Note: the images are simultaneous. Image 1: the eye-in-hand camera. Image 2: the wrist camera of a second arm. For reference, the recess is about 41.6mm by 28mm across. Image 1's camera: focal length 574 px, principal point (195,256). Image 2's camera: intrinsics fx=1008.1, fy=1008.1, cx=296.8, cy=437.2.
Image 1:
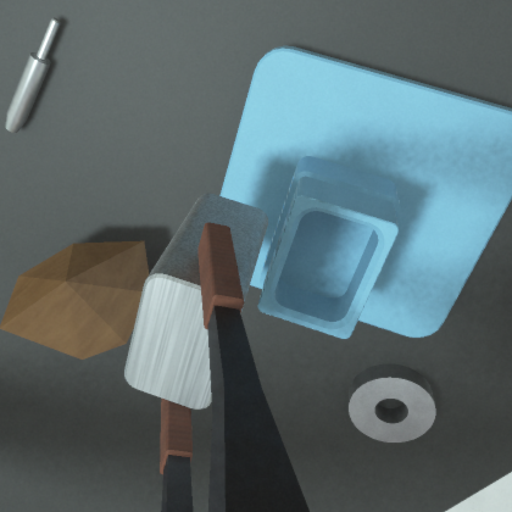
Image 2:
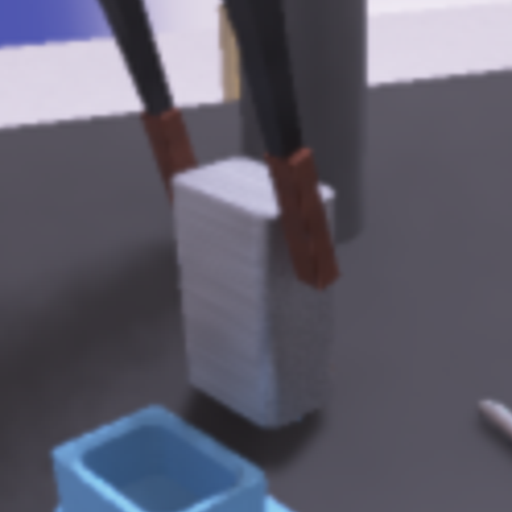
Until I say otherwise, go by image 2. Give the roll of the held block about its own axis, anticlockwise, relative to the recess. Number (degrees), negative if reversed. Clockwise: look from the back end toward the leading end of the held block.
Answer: 0
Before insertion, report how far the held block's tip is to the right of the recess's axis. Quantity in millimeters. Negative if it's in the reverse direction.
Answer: 29.8
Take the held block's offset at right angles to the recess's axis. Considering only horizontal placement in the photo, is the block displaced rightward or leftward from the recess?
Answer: It's displaced rightward.
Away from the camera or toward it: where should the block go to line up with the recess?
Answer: Toward it
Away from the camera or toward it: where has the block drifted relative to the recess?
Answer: Away from it
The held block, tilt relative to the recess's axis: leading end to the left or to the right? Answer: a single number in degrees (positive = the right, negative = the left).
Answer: 0
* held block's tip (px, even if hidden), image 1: (221,249)
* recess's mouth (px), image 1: (323,271)
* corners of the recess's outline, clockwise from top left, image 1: (304,208), (384,233), (341,328), (269,305)
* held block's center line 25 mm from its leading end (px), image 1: (206,283)
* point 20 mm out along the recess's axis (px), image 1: (321,299)
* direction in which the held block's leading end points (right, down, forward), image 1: [0.23, -0.44, 0.87]
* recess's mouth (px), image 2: (156,462)
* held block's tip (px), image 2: (259,389)
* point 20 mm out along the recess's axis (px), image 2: (149,398)
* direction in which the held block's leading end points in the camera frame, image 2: [0.01, 0.84, 0.55]
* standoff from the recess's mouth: 7.2 mm
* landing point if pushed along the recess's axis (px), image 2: (260,411)
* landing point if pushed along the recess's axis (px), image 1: (225,241)
